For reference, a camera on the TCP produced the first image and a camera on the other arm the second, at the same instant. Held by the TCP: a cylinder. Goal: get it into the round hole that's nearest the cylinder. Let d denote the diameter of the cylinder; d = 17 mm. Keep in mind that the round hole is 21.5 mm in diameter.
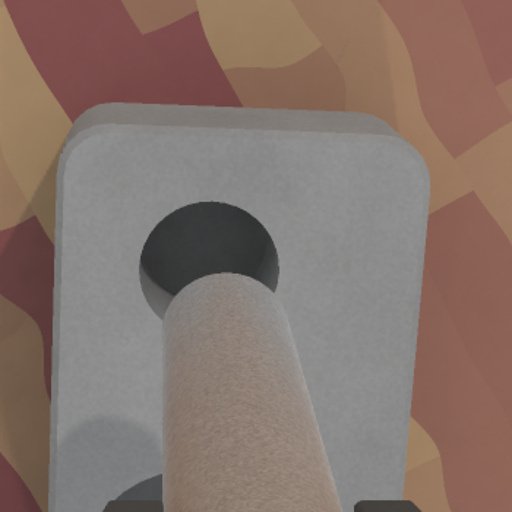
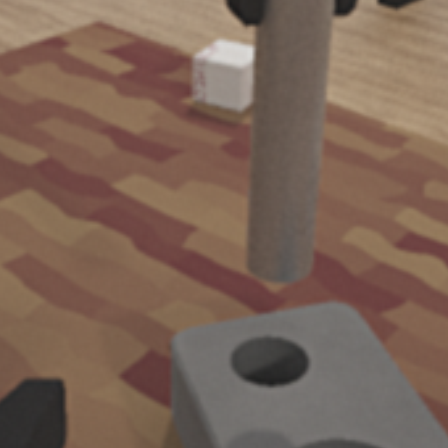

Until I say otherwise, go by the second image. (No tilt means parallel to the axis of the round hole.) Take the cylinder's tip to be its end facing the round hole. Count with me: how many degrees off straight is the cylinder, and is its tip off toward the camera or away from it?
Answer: 2 degrees, away from the camera.
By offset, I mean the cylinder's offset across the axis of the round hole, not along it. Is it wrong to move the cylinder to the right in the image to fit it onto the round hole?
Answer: Yes
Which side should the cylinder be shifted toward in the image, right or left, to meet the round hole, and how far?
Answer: Left, 1.2 mm
